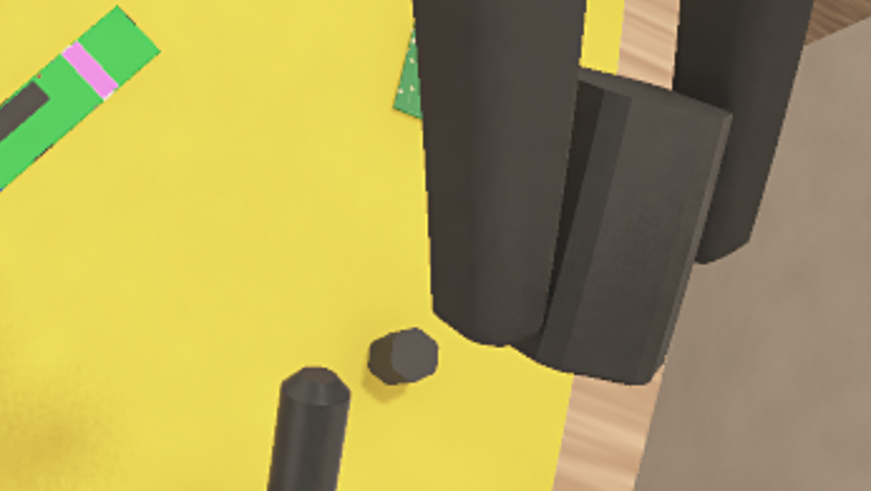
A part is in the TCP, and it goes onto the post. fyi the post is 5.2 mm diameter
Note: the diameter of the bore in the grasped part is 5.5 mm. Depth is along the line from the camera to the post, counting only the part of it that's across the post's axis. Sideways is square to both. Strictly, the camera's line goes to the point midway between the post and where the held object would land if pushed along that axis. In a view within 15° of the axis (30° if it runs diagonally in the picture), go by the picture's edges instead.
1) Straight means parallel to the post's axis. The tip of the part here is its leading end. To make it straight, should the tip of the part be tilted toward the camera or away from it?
The tip should be tilted 4° away from the camera.
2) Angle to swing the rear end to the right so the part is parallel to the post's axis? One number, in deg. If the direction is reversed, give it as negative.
-5
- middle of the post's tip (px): (318, 374)
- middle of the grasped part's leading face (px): (571, 345)
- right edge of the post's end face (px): (337, 377)
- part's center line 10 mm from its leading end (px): (608, 211)
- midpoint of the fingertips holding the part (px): (601, 281)
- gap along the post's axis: 3.8 mm
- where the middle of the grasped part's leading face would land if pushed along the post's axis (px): (561, 394)
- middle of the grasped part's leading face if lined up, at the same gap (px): (324, 324)
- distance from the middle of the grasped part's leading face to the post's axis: 18.2 mm
